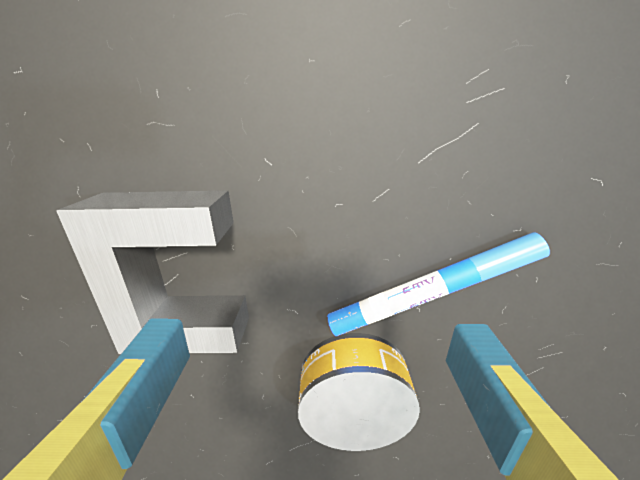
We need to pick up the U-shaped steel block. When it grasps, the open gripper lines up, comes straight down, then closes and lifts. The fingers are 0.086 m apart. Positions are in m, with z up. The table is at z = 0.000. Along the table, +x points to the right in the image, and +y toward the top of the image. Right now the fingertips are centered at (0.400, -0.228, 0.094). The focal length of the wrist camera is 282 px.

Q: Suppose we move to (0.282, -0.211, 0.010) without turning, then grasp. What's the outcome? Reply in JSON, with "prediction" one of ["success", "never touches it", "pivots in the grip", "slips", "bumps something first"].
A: {"prediction": "bumps something first"}

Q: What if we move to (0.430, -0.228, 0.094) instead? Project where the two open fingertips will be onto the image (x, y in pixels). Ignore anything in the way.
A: (277, 339) and (540, 343)

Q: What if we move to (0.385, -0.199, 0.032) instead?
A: (200, 198) and (377, 201)
